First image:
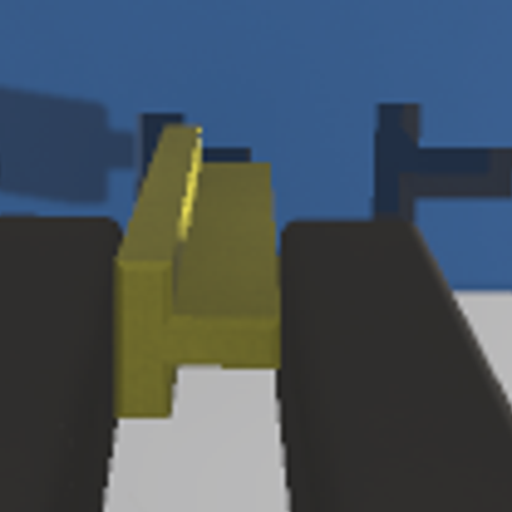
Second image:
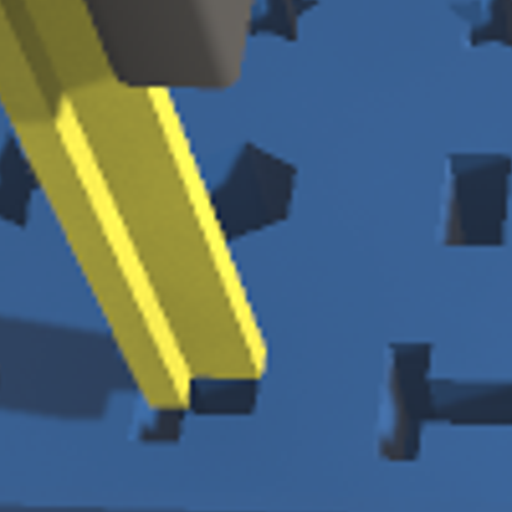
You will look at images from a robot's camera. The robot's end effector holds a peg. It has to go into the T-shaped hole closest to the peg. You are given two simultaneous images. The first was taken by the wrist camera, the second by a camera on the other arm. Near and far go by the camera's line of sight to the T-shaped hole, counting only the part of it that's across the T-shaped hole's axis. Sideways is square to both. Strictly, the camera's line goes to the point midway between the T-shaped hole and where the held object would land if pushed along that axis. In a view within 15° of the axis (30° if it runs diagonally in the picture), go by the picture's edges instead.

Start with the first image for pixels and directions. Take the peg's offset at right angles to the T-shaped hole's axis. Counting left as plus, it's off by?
-3.3 mm
